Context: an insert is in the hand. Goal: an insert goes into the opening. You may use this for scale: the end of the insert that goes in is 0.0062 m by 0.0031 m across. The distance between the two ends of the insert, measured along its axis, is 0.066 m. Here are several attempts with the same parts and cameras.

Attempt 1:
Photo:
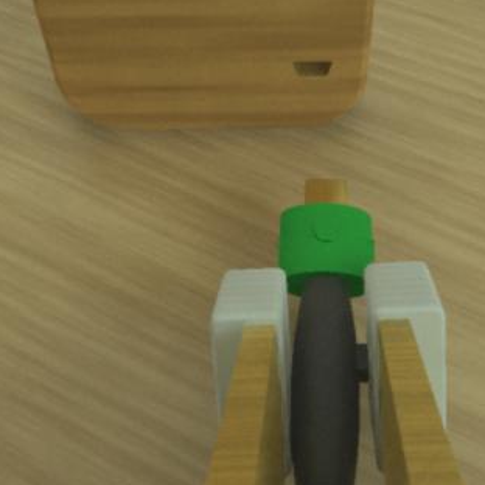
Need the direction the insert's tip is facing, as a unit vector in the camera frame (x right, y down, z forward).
[0.04, -0.80, 0.60]
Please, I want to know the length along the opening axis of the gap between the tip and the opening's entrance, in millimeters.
24

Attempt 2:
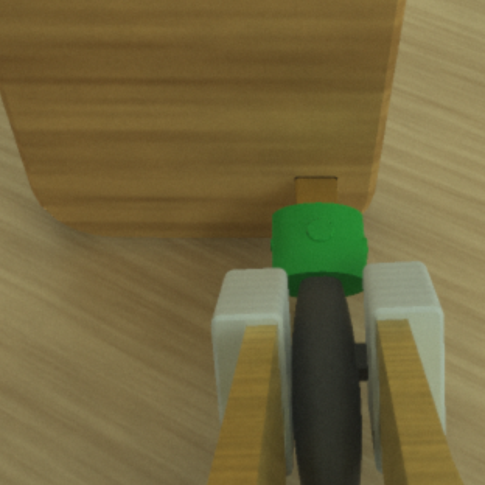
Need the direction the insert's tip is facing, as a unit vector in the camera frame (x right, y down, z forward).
[-0.01, -0.80, 0.60]
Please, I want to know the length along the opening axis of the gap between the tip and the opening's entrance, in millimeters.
0

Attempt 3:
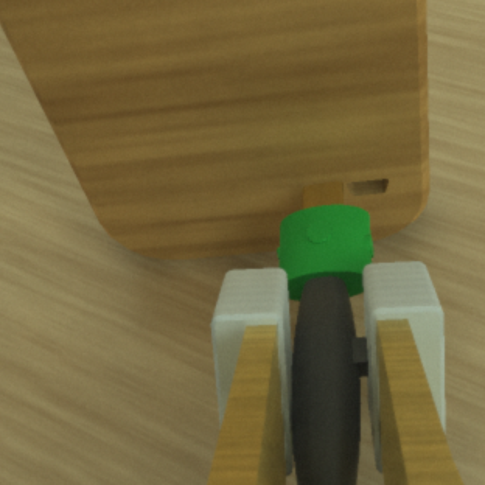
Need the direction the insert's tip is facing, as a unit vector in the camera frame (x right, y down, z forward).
[0.04, -0.77, 0.64]
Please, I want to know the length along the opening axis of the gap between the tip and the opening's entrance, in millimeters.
0

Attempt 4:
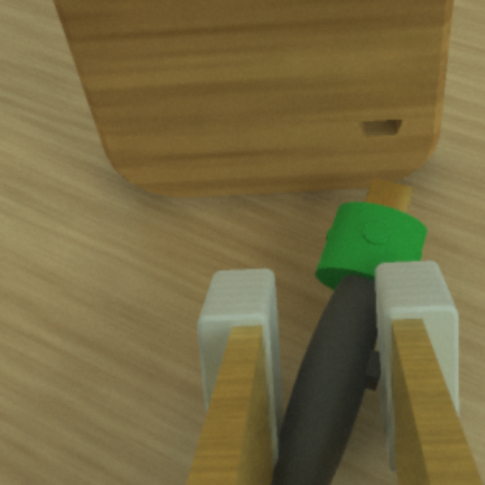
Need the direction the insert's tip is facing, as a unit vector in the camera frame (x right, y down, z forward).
[0.31, -0.77, 0.55]
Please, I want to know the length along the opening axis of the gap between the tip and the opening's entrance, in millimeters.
9

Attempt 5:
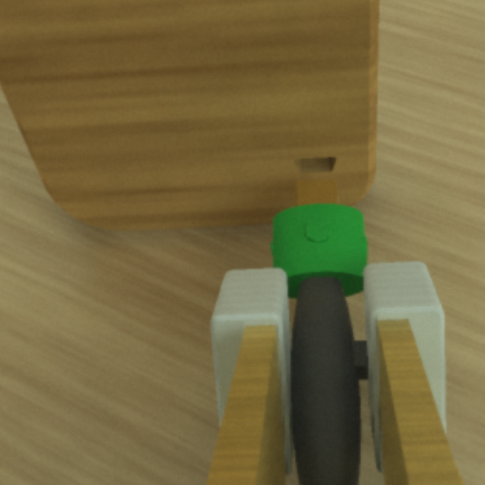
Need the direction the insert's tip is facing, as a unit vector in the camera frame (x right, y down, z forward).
[0.00, -0.79, 0.61]
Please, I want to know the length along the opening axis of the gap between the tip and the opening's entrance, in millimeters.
4

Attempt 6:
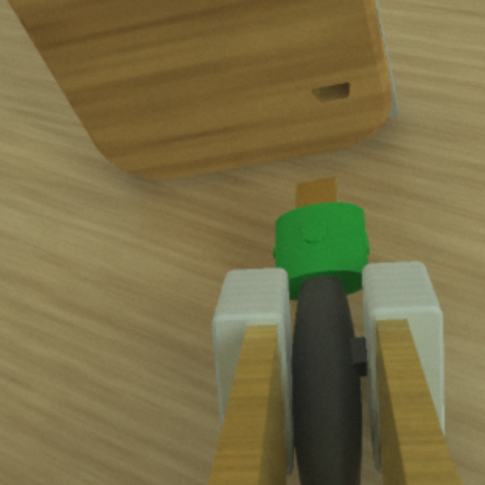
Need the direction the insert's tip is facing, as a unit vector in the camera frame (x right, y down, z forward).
[0.00, -0.79, 0.61]
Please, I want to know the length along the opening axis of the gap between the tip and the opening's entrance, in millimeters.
20
